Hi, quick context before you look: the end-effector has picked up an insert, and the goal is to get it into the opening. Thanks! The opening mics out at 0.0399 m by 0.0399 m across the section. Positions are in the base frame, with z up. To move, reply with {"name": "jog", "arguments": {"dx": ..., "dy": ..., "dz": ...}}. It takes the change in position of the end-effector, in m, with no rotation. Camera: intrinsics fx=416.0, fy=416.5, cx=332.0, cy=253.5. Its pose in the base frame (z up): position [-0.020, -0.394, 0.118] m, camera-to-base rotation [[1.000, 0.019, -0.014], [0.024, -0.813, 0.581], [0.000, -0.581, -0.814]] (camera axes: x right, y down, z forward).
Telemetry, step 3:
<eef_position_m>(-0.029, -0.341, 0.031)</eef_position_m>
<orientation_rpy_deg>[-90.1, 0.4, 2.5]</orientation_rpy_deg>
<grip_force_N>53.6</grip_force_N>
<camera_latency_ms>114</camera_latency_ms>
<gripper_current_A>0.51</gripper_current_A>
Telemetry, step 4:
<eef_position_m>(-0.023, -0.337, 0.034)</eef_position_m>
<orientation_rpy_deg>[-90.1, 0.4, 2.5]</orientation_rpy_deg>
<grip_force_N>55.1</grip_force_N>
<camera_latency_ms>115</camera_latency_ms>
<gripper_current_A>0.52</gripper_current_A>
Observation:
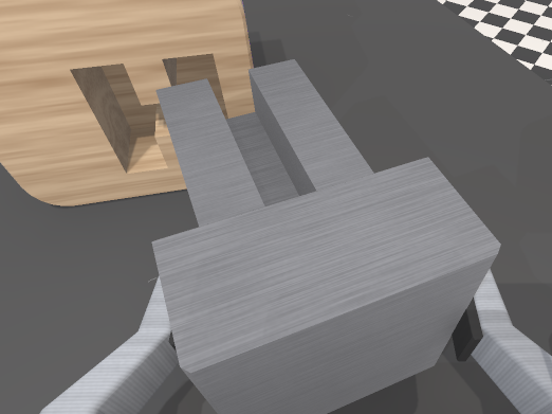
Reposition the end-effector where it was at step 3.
{"name": "jog", "arguments": {"dx": -0.006, "dy": -0.004, "dz": -0.003}}

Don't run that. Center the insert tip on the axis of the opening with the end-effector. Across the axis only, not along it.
{"name": "jog", "arguments": {"dx": -0.023, "dy": -0.005, "dz": -0.001}}
